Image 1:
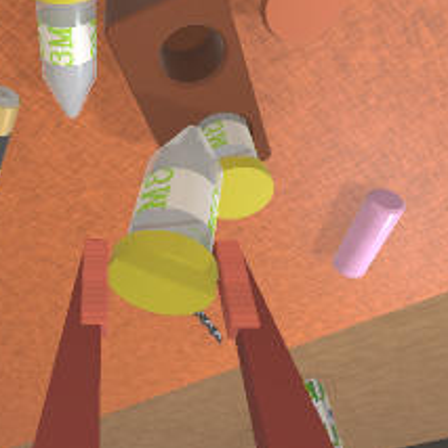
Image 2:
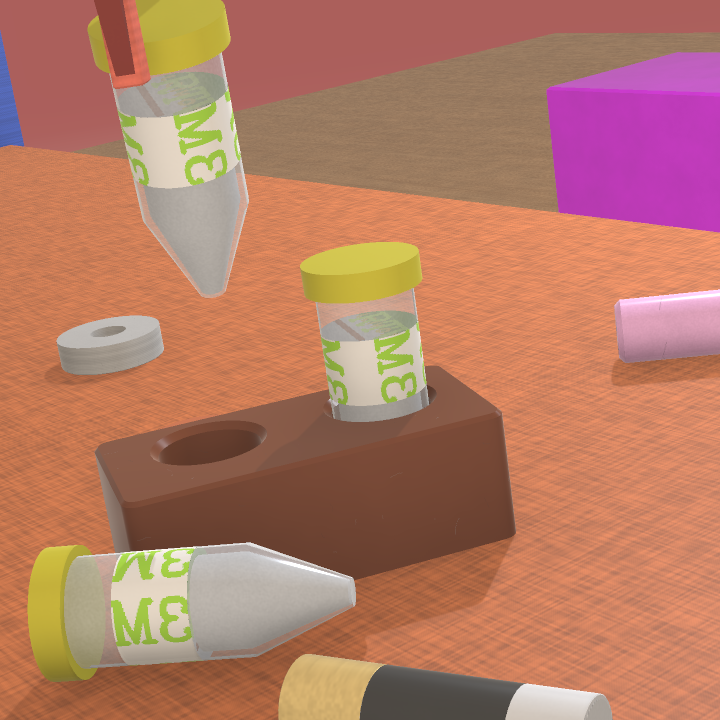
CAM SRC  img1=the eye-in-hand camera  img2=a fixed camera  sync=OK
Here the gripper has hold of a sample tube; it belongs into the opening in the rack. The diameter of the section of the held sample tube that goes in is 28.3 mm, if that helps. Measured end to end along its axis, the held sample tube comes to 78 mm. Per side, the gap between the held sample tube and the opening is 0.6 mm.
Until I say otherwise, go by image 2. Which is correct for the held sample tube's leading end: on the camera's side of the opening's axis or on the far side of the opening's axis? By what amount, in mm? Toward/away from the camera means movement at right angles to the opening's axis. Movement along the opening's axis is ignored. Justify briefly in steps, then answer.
Image 2: leading end at (212,291), opening at (208,442)
Image 1: leading end at (193,132), opening at (191,57)
Let g be the gap along the axis, d the offset away from image 2's camera, and s the offset to the right in image 2
s ≈ 8.4 mm
In image 2 it looks 39.9 mm out along the axis: 0.94 g + 0.34 d = 39.9
In image 1 it looks -6.3 mm across the axis (right is positive): 1.0 d - 0.07 s = -6.3
Solving: g = 44.5 mm, d = -5.7 mm
So: 5.7 mm to the camera's side
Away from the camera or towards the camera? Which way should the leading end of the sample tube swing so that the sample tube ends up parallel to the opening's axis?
Towards
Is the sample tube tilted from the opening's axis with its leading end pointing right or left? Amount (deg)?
2° right
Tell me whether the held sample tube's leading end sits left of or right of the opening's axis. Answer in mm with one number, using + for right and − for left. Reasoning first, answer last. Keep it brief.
Leading end at (212,291), opening at (208,442)
Gap along the axis ≈ 44.5 mm
Pushed straight in, it lands at (239,443)
Its miss has a component of 30.2 px right
Scale that way ≈ 3.57 px/mm
Offset = 30.2 / 3.57 = 8.5 mm
So: 8.5
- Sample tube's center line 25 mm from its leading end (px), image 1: (184,172)
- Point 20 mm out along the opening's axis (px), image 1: (197,80)
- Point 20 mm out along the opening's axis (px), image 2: (196,375)
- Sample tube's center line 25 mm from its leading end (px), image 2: (195,209)
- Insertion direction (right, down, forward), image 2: [0.14, 0.94, 0.31]
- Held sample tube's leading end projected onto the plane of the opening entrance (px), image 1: (182,75)
